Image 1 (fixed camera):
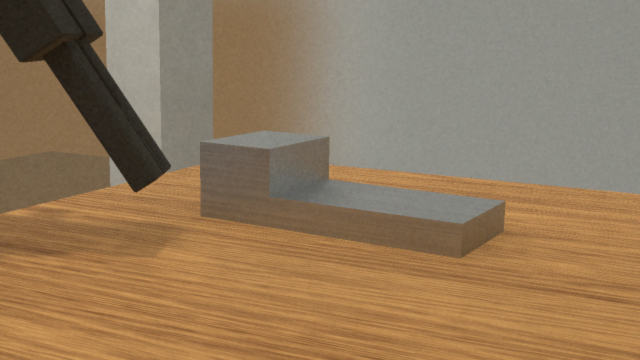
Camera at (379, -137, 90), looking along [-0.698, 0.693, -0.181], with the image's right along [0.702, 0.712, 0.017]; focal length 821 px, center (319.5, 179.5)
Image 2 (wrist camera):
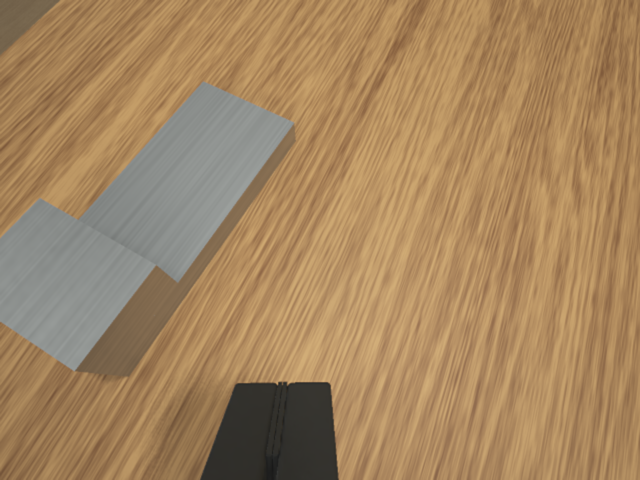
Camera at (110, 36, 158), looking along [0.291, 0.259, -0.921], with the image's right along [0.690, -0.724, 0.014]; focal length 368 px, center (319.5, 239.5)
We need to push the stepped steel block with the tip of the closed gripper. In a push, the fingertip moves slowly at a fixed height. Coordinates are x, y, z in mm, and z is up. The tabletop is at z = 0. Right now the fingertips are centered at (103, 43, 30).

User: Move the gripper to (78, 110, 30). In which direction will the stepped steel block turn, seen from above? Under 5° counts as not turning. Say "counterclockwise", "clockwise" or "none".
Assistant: clockwise

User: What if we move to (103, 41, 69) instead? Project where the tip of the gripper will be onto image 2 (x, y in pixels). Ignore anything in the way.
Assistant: (277, 405)
